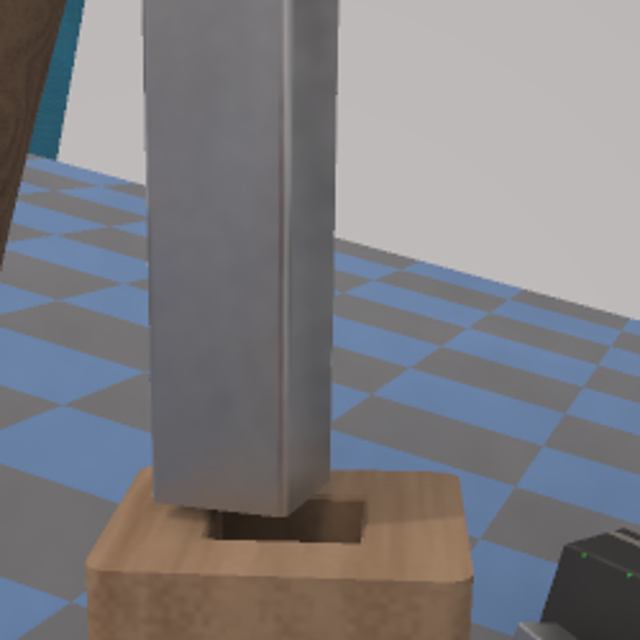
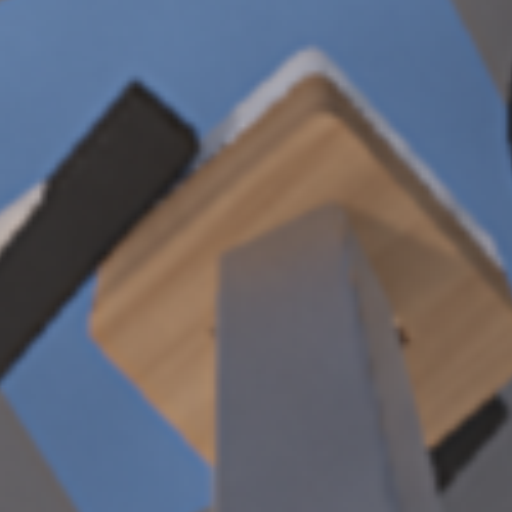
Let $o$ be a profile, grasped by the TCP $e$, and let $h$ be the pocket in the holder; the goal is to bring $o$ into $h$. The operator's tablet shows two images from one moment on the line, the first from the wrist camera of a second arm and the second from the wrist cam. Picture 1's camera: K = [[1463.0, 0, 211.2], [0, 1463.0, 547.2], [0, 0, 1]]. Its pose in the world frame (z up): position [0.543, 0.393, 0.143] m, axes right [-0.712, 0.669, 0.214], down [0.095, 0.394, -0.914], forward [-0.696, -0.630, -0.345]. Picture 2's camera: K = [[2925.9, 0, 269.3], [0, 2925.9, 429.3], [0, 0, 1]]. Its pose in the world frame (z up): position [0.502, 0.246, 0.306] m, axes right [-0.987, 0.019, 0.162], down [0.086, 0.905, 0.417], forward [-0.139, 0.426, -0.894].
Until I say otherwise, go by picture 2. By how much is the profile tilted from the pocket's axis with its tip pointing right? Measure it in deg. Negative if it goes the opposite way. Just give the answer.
0.0

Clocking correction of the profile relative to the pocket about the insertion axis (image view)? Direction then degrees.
CCW 15.8 deg

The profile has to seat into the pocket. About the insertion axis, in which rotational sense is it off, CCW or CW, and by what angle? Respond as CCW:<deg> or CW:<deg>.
CW:15.8

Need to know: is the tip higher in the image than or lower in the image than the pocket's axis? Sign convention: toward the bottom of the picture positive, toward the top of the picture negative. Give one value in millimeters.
-3.9

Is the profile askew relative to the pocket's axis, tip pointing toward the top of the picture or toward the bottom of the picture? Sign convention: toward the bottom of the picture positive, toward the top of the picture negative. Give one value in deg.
0.0
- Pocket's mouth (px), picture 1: (288, 516)
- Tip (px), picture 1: (243, 490)
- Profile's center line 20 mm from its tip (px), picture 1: (242, 201)
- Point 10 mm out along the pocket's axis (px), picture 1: (289, 374)
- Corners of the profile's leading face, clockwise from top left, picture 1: (149, 502), (205, 465), (332, 478), (285, 518)
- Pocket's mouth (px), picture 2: (312, 336)
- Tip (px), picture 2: (305, 287)
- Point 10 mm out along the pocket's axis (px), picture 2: (316, 369)
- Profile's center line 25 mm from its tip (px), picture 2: (315, 371)
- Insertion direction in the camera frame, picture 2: [-0.01, -0.26, 0.96]
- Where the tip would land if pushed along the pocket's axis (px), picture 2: (304, 284)
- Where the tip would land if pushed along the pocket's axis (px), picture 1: (243, 505)
